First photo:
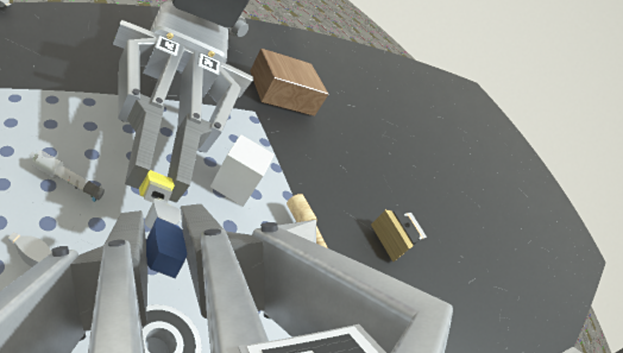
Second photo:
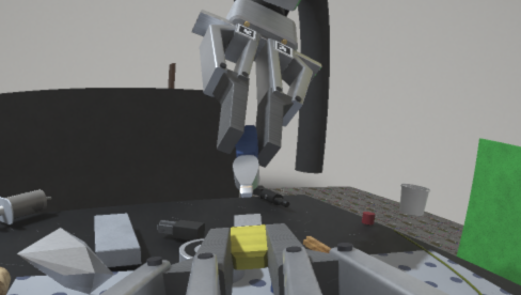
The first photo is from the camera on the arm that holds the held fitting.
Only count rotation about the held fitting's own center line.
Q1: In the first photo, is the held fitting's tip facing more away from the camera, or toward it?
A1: Away
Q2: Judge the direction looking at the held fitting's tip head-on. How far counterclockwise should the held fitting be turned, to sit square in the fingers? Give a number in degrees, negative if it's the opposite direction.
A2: -31
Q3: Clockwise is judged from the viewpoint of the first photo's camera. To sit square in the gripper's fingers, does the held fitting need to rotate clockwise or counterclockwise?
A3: Counterclockwise
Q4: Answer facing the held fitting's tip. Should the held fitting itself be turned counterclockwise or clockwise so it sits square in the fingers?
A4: Clockwise
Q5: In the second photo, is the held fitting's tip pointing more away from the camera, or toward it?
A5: Toward
